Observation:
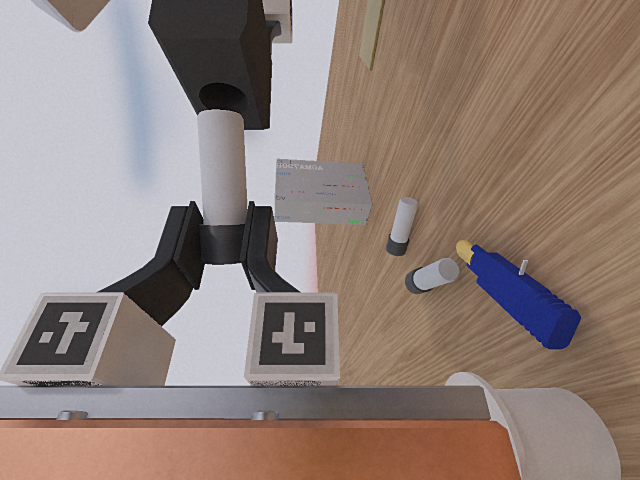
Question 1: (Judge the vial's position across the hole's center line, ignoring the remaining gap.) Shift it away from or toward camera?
Away

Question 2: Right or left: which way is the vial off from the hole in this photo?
It's off to the left.

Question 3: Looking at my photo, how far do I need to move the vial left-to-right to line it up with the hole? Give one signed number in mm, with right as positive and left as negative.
+0.7 mm

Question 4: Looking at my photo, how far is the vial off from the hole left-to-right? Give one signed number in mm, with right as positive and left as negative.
-0.7 mm

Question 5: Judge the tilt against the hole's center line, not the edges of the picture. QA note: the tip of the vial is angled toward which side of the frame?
Left

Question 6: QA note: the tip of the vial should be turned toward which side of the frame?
Right

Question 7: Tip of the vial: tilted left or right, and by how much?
Left by 8°

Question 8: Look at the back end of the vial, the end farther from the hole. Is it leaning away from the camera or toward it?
Away
